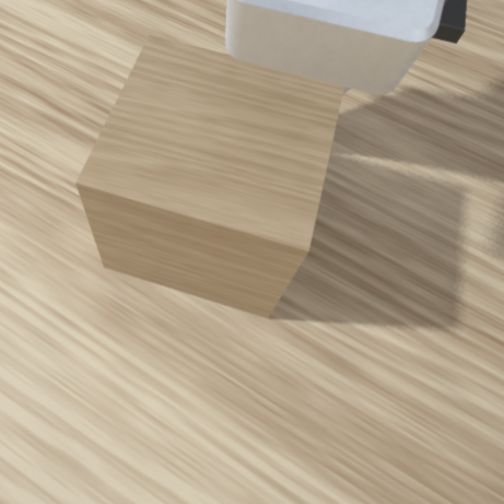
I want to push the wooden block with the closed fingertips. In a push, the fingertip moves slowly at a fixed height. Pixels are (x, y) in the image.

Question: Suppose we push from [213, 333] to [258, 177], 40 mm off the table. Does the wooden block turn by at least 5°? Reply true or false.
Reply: true
